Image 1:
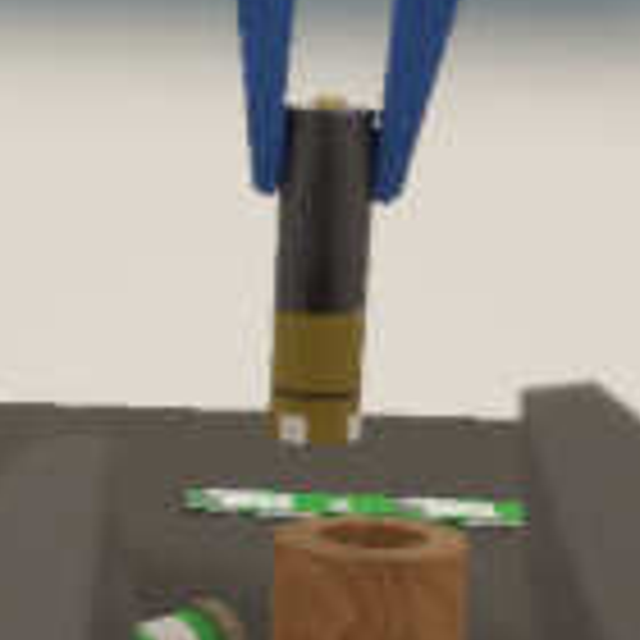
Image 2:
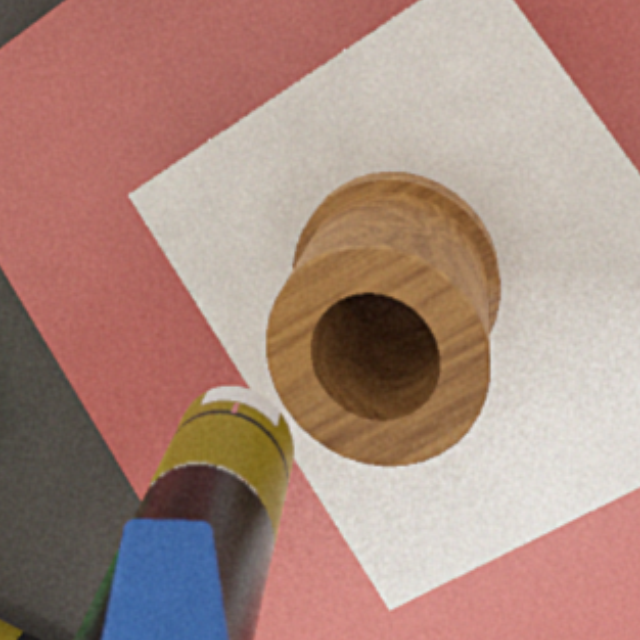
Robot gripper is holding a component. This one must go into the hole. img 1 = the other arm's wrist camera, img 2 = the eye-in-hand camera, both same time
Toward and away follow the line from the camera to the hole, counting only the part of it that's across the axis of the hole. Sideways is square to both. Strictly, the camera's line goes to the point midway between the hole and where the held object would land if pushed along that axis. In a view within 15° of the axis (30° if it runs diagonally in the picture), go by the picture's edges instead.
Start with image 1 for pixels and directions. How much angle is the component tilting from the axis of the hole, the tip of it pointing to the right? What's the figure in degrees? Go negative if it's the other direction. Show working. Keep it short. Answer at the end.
Tip at (313, 435)
50 mm back along its center line: (330, 106)
If it were straight, that would be at (327, 105)
The difference has a component of 3.4 px to the right
At about 6.75 px/mm, that's 3.4 / 6.75 = 0.5 mm
Its tail end leans asin(0.5 / 50) = 1° that way, so its tip points to the left
Answer: -1
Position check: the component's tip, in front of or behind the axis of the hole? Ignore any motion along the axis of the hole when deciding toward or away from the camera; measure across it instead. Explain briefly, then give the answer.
Image 1: tip at (313, 435), hole at (372, 535)
Image 2: tip at (236, 443), hole at (374, 356)
Let g be the gap along the axis, d the offset away from image 1's camera, and s the offset to the right in image 1
s ≈ -9.7 mm
In image 1 it looks 15.0 mm out along the axis: 0.97 g + 0.22 d = 15.0
In image 2 it looks -13.2 mm across the axis (right is positive): -0.99 d - 0.12 s = -13.2
Solving: g = 12.2 mm, d = 14.5 mm
Answer: Behind
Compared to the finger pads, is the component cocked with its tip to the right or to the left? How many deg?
Right, 2°
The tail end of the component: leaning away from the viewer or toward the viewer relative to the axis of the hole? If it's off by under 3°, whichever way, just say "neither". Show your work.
If it were straight, the component would be seen about 80° from end-on
It's seen about 76° from end-on
Its tail end leans 80 - 76 = 4° toward the viewer, so its tip points away from the viewer
Answer: Toward
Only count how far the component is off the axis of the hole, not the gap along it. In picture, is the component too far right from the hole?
No
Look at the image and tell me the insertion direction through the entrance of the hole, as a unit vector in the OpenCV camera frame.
[-0.04, 0.97, 0.23]
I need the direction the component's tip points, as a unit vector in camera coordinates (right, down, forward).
[-0.04, 0.95, 0.30]
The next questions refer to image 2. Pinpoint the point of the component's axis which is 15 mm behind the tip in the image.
(214, 506)
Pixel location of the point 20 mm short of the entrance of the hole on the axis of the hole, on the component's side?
(357, 423)
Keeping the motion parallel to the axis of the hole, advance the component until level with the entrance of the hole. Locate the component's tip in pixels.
(256, 402)
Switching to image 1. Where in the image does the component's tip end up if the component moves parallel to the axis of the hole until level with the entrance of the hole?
(310, 512)
